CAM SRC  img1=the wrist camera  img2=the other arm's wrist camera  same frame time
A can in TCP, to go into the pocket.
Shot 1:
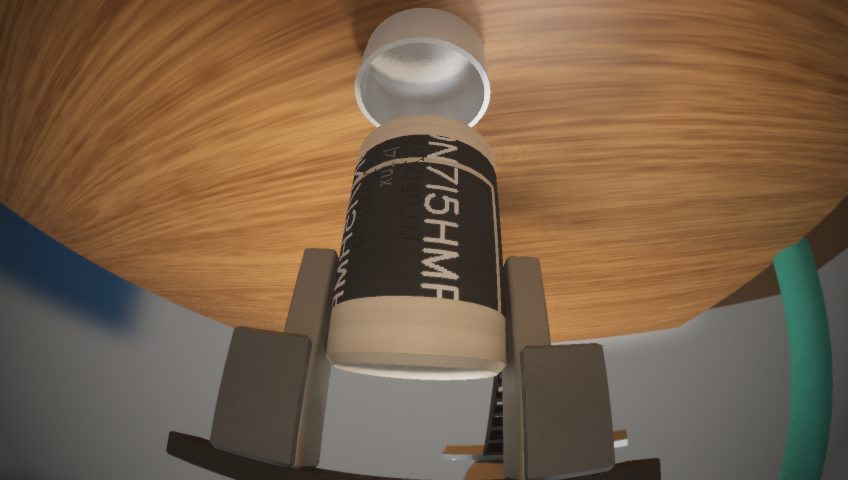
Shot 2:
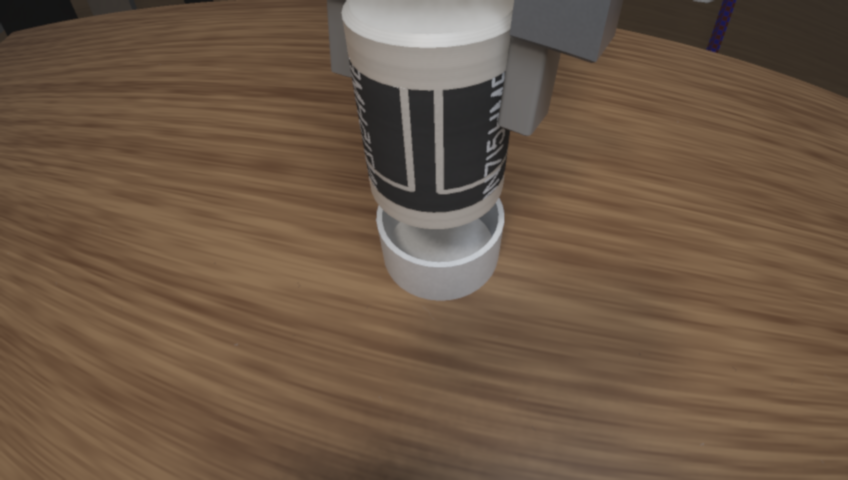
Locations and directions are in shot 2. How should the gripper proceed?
Move the can 0.9 mm right and 6.8 mm farther from the camera. Then slide it straight in.
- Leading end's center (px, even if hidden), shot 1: (426, 160)
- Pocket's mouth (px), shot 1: (421, 95)
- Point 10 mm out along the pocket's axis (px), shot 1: (420, 114)
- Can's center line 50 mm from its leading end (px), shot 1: (418, 317)
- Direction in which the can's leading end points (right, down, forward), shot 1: [0.04, -0.89, 0.46]
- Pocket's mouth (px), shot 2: (440, 213)
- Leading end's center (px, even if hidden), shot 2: (436, 180)
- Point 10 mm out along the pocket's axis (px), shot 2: (439, 195)
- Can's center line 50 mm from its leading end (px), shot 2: (433, 45)
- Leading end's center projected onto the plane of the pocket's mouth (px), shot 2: (438, 227)
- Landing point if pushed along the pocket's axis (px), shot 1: (429, 109)
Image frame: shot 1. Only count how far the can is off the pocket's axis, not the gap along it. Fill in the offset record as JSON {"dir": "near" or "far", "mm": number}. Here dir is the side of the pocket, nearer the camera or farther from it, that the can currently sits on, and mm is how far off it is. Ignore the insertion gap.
{"dir": "far", "mm": 6.2}
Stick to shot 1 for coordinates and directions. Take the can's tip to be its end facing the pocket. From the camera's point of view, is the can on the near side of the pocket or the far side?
The far side.
